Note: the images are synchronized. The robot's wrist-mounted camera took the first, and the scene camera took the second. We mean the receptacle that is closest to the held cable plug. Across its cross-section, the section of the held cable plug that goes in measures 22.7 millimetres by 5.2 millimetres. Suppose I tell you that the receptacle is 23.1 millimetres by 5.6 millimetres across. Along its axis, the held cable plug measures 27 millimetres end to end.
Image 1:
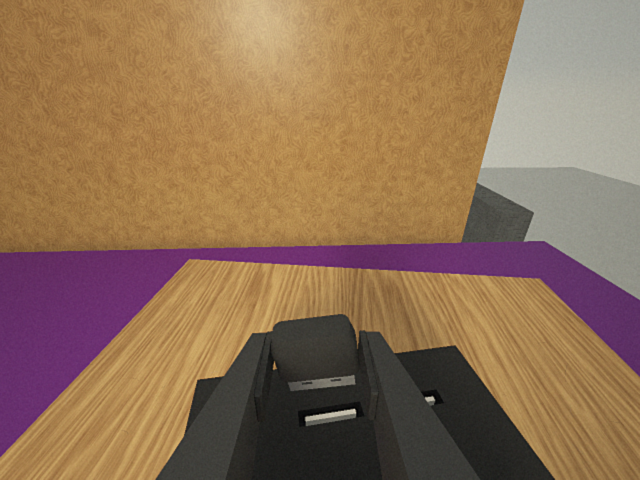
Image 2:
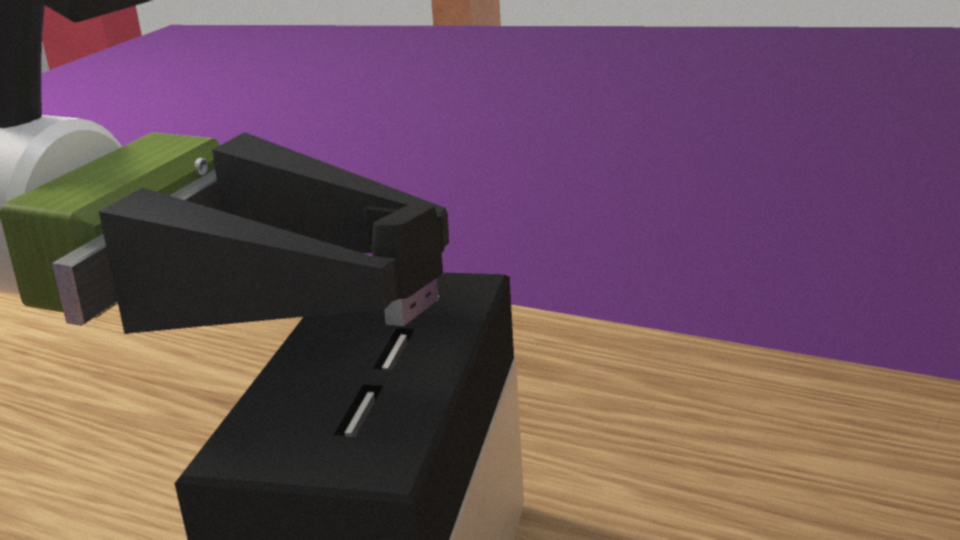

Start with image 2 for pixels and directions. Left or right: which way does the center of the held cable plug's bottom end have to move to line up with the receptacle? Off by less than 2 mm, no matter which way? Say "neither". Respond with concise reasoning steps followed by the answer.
Leading end at (413, 312), receptacle at (394, 348)
Gap along the axis ≈ 10.2 mm
Pushed straight in, it lands at (416, 345)
Its miss has a component of 22.3 px right
Scale that way ≈ 3.67 px/mm
Offset = 22.3 / 3.67 = 6.1 mm
Answer: Left
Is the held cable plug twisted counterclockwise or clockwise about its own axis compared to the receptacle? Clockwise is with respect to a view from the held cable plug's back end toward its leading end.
Clockwise
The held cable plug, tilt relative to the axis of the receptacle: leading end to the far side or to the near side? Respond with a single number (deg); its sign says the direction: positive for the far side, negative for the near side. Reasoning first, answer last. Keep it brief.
If it were straight, the held cable plug would be seen about 63° from end-on
It's seen about 72° from end-on
Its back end leans 72 - 63 = 9° to the far side, so its leading end points to the near side
Answer: -9
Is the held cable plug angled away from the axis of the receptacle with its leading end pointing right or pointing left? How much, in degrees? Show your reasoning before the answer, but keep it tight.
Leading end at (413, 312)
20 mm back along its center line: (407, 240)
If it were straight, that would be at (406, 244)
The difference has a component of 1.7 px right
At about 3.81 px/mm, that's 1.7 / 3.81 = 0.4 mm
Its back end leans asin(0.4 / 20) = 1° that way, so its leading end points left
Answer: 1° left
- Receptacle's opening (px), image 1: (330, 413)
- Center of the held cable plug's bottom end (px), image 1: (322, 381)
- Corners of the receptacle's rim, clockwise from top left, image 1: (297, 411), (360, 401), (364, 416), (299, 427)
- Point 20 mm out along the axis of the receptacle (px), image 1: (332, 375)
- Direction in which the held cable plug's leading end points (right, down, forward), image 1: [0.14, 0.85, 0.50]
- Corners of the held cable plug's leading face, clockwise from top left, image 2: (385, 325), (421, 299), (438, 300), (403, 326)
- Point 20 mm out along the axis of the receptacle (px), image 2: (386, 282)
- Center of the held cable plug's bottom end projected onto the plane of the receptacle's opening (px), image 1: (322, 399)
